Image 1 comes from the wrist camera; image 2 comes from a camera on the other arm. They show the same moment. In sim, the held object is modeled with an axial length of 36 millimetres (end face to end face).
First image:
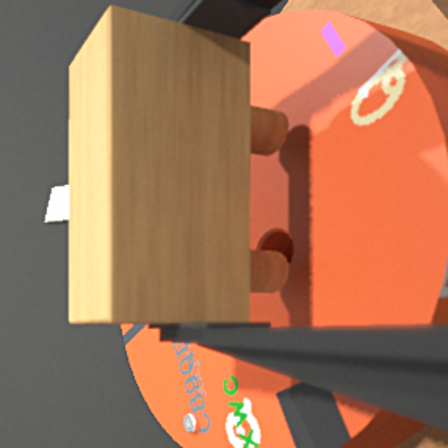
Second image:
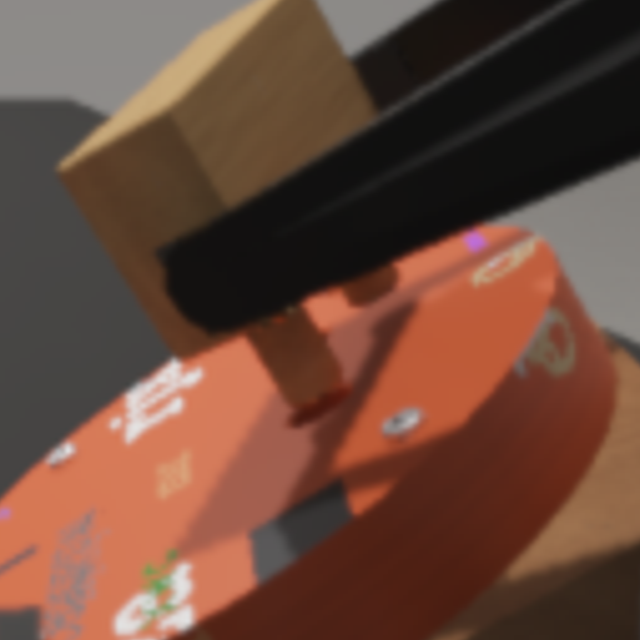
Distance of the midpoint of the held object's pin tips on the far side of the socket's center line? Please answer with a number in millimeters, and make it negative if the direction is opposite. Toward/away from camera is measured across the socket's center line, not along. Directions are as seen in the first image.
-9.1
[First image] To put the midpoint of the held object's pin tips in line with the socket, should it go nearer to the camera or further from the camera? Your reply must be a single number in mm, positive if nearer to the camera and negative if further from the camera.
-9.1
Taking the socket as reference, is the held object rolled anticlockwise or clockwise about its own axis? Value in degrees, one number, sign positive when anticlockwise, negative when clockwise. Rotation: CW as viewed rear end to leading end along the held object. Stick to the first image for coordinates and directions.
-26
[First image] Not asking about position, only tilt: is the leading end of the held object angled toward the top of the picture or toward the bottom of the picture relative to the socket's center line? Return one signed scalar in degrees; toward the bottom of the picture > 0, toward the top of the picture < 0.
1
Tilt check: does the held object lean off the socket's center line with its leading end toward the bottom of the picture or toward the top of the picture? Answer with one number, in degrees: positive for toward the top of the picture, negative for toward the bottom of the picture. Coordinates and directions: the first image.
-1
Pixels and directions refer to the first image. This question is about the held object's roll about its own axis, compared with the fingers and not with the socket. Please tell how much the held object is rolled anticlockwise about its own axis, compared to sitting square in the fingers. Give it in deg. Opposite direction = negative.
0
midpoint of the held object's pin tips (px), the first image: (274, 203)
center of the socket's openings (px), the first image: (251, 201)
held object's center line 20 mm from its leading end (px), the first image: (177, 191)
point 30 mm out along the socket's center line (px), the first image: (113, 187)
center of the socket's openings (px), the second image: (309, 374)
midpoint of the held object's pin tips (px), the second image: (348, 340)
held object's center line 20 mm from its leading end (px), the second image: (261, 192)
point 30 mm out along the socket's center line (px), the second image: (175, 164)
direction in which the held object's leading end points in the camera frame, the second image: [0.54, 0.78, 0.32]
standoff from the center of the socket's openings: 3.0 mm
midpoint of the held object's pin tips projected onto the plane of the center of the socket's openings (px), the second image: (361, 360)
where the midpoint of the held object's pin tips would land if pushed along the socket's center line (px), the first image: (287, 204)
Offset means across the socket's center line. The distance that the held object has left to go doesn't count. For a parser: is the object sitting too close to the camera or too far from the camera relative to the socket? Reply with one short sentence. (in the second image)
It is too close to the camera.
